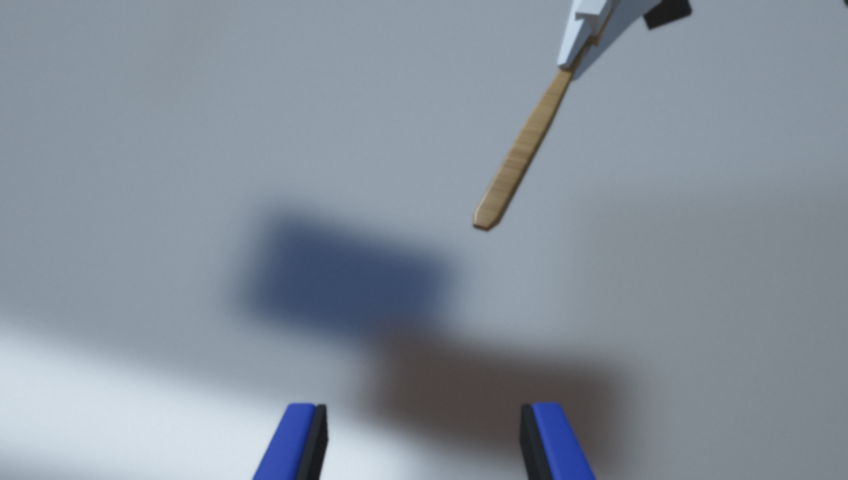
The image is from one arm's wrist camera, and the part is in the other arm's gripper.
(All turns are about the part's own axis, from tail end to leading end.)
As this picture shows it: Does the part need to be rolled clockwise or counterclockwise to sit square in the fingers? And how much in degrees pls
30° counterclockwise

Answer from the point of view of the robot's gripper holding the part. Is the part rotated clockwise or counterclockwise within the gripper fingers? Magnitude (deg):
30° counterclockwise
